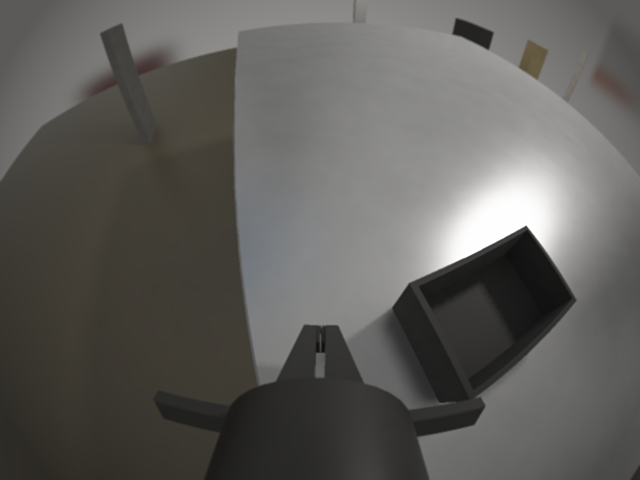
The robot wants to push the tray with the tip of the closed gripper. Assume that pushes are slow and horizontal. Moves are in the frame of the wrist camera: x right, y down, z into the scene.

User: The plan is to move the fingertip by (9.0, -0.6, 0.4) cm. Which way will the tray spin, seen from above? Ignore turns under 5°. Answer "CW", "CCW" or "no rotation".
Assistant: no rotation

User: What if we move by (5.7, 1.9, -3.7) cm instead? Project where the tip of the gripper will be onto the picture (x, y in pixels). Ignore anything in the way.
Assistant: (441, 384)

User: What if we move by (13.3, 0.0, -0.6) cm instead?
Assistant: (522, 315)
